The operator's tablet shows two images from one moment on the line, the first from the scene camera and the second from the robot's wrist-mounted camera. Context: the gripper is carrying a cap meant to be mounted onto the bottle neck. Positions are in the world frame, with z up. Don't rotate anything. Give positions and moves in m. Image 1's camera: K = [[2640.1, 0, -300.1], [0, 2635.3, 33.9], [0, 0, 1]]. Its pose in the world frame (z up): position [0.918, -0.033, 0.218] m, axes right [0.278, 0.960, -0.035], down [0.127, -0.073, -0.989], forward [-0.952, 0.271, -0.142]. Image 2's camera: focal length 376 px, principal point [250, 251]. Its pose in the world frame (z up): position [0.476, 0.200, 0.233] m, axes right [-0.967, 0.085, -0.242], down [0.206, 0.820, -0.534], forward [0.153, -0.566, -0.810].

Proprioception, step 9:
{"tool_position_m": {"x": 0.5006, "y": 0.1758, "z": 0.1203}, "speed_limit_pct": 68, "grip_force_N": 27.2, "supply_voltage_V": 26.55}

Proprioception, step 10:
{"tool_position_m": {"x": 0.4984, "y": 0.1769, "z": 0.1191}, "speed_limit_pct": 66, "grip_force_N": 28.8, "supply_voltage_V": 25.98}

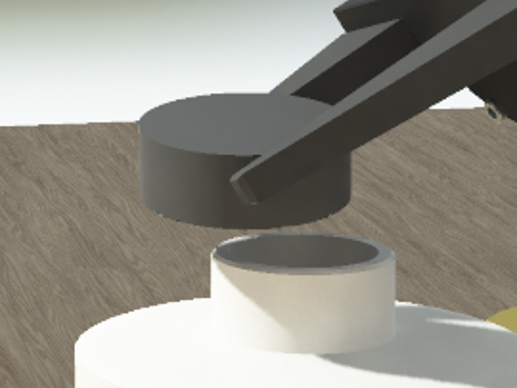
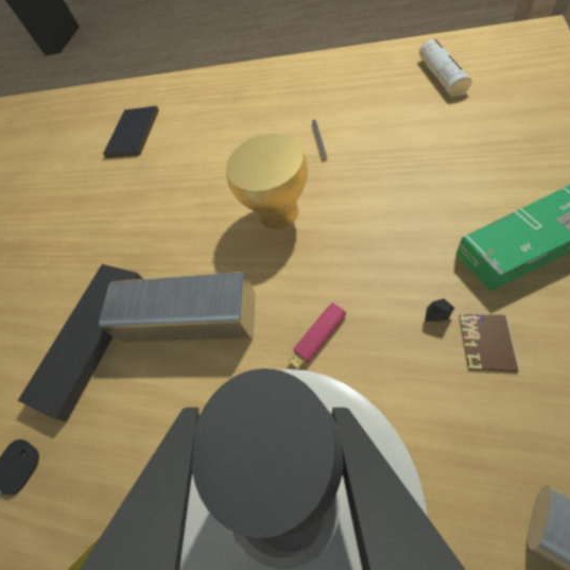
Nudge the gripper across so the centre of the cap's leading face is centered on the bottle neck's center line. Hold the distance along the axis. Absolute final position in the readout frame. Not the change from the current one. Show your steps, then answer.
Now at {"x": 0.4984, "y": 0.1769, "z": 0.1191}
Move by {"x": 0.0023, "y": 0.0104, "z": 0.0000}
x: 0.4984 + 0.0023 = 0.5007
y: 0.1769 + 0.0104 = 0.1873
z: 0.1191 + 0.0000 = 0.1191
Final answer: {"x": 0.5007, "y": 0.1873, "z": 0.1191}
